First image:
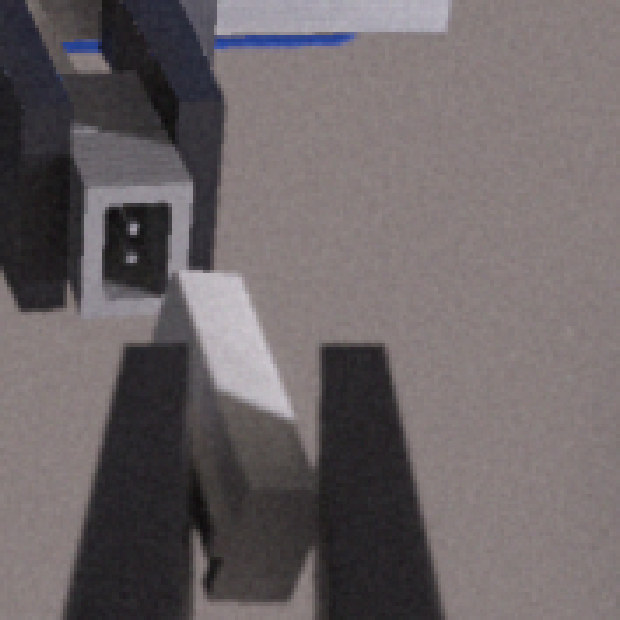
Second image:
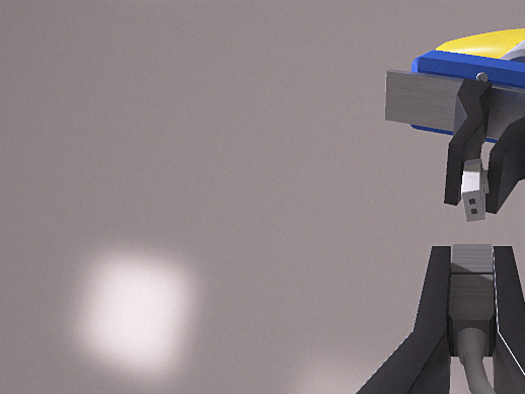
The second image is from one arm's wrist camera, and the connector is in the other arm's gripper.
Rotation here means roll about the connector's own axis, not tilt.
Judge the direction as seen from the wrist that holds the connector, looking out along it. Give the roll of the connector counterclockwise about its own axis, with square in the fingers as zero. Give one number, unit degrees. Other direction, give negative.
-16
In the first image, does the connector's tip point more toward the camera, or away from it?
Away
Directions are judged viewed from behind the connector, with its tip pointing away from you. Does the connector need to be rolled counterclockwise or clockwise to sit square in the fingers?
Counterclockwise
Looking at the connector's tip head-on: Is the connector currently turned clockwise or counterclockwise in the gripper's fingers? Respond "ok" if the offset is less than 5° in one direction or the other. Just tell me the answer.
Counterclockwise
